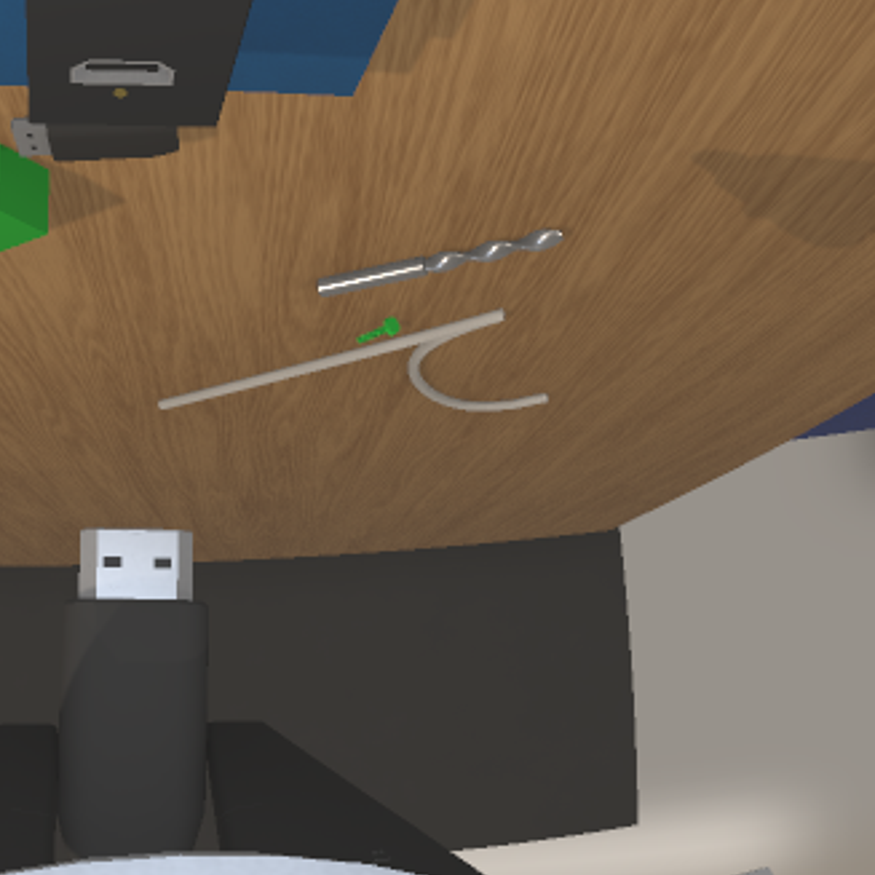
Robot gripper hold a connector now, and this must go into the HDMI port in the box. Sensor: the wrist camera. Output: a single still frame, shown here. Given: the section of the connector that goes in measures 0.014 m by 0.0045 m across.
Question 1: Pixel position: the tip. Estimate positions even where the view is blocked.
[137, 531]
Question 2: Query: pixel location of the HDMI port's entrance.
[122, 72]
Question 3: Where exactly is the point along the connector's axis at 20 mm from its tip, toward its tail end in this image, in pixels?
[133, 690]
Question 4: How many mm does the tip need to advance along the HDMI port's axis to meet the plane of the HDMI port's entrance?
69.7 mm
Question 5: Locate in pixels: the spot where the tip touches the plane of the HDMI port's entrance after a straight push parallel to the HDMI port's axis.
[127, 60]
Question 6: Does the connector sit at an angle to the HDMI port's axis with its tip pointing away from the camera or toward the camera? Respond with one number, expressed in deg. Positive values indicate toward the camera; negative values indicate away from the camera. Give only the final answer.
0
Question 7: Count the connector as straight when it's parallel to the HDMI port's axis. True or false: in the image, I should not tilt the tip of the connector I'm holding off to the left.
False
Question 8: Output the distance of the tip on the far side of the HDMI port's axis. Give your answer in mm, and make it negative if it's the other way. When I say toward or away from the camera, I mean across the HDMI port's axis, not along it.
-3.2
